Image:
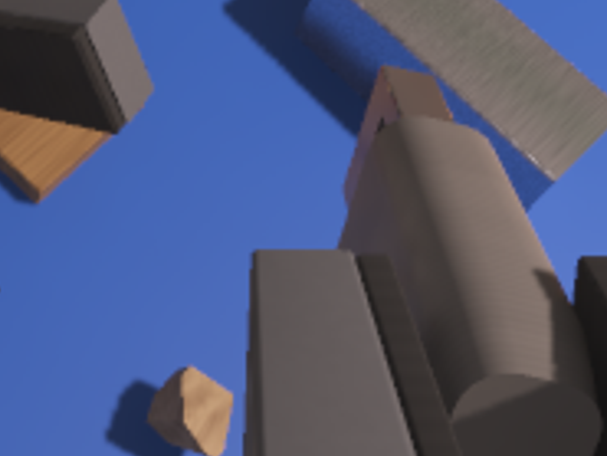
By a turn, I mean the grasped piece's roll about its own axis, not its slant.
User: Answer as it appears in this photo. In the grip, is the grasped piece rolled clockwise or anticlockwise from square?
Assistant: Clockwise

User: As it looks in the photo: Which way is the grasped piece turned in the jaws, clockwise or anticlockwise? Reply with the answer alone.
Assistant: Clockwise

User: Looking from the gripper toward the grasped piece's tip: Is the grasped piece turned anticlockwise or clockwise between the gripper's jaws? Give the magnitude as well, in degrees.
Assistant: 13° clockwise
